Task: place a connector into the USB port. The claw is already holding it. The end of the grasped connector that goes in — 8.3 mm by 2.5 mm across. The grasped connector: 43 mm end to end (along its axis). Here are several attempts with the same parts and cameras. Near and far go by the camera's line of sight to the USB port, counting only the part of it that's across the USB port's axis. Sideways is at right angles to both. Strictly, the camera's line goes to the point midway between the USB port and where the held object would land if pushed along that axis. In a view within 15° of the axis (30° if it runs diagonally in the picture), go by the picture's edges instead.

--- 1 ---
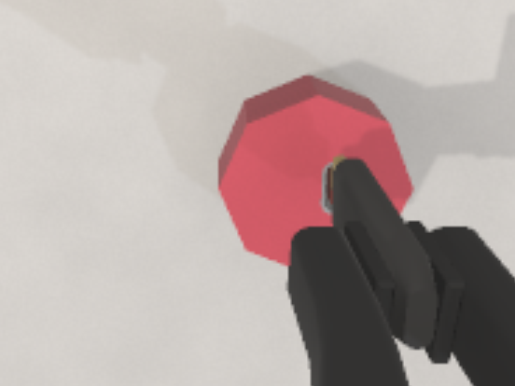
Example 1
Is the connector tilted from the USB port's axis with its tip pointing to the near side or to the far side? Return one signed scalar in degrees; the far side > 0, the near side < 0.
-7
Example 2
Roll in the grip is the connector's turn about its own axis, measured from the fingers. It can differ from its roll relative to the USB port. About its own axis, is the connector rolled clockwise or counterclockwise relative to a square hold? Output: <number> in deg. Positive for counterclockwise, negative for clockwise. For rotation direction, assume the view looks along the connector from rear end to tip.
3
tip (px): (338, 176)

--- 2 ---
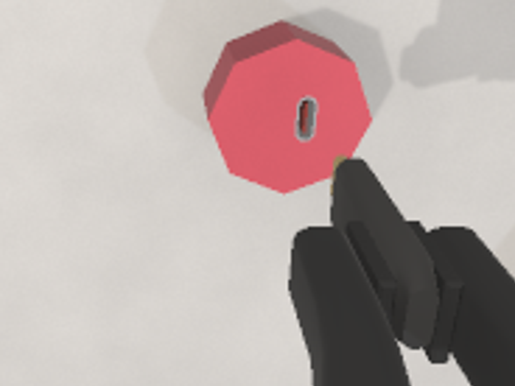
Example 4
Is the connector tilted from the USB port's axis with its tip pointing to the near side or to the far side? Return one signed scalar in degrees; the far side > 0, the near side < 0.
0
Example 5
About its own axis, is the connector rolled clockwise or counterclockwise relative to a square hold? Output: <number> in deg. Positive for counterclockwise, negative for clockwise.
0
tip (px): (338, 176)
